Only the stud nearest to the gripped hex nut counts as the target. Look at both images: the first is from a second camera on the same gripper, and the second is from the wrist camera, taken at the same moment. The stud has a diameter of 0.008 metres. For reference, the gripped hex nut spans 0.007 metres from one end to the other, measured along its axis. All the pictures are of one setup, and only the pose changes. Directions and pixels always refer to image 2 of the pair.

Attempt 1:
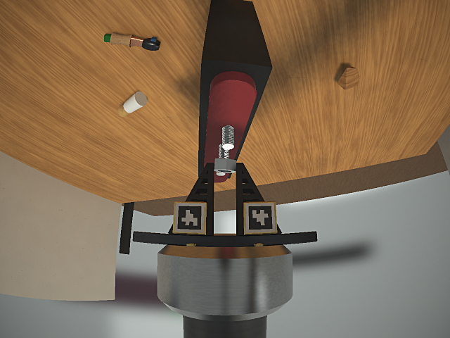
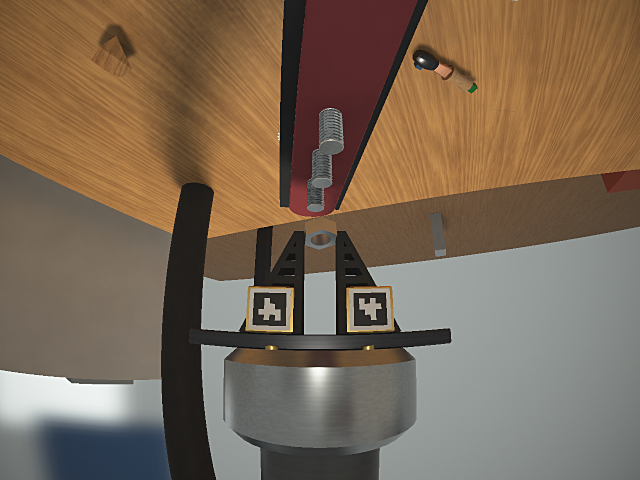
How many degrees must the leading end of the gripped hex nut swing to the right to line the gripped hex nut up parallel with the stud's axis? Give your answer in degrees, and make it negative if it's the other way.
4
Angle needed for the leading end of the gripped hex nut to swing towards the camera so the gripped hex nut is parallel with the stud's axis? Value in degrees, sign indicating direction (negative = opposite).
16
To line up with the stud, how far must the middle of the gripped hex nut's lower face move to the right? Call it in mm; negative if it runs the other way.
-2
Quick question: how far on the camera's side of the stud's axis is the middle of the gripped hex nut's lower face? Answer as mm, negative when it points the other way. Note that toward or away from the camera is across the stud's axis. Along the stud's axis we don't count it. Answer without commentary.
1
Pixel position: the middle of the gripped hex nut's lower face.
(319, 227)
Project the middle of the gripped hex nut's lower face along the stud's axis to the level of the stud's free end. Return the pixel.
(319, 207)

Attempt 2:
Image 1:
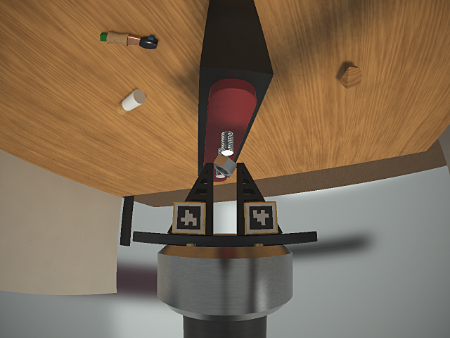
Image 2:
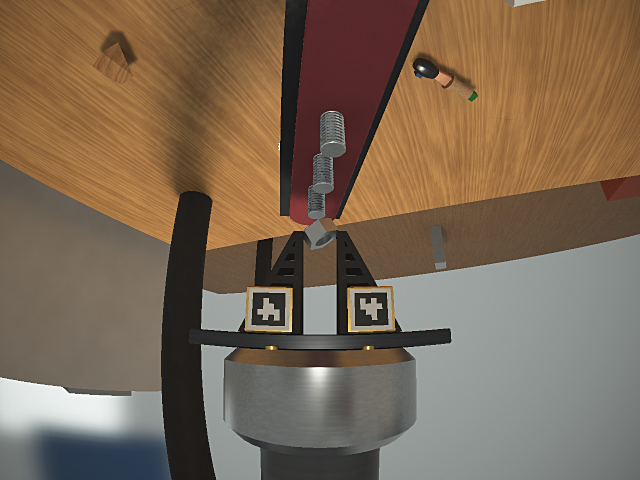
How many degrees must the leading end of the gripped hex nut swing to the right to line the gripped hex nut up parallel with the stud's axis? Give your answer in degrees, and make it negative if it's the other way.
30
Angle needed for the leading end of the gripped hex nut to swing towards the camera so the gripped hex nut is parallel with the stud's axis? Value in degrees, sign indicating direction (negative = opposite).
2
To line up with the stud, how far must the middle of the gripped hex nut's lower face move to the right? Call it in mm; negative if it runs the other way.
0
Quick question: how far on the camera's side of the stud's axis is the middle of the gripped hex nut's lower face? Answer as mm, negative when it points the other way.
0
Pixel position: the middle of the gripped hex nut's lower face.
(316, 227)
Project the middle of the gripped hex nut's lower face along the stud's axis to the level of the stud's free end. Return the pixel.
(316, 215)
